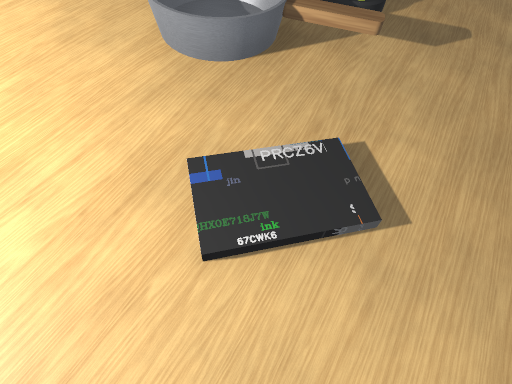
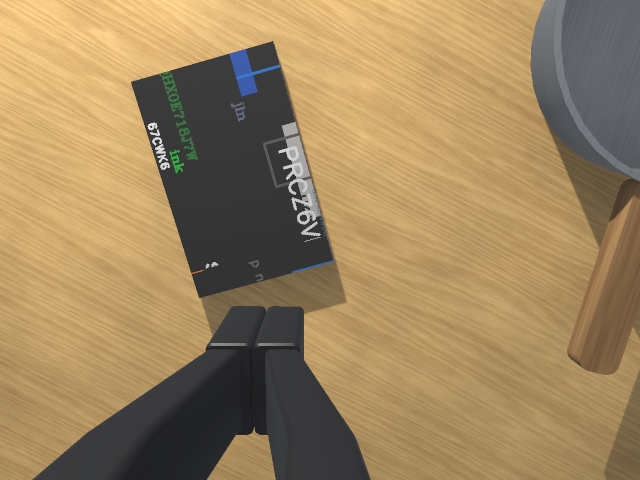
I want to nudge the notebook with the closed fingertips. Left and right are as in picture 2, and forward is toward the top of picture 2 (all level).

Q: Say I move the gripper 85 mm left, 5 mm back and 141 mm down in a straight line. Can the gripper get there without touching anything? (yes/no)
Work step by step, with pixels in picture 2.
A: Path of the gripper's tip: [267, 342] to [141, 266]
Height above the table: 167 mm to 26 mm
Nothing is in the way.
Answer: yes
